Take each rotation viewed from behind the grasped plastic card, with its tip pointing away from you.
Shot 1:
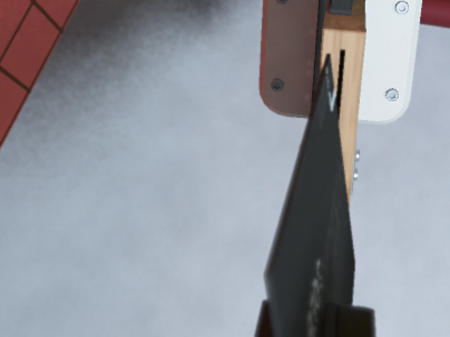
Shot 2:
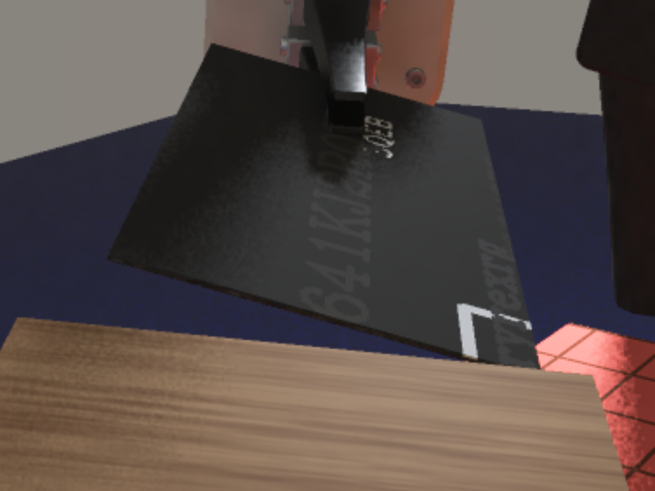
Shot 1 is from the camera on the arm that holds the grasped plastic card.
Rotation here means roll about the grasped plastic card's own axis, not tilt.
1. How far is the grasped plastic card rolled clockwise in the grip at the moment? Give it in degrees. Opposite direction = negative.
-11

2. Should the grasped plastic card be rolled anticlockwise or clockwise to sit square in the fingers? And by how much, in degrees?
11 deg clockwise
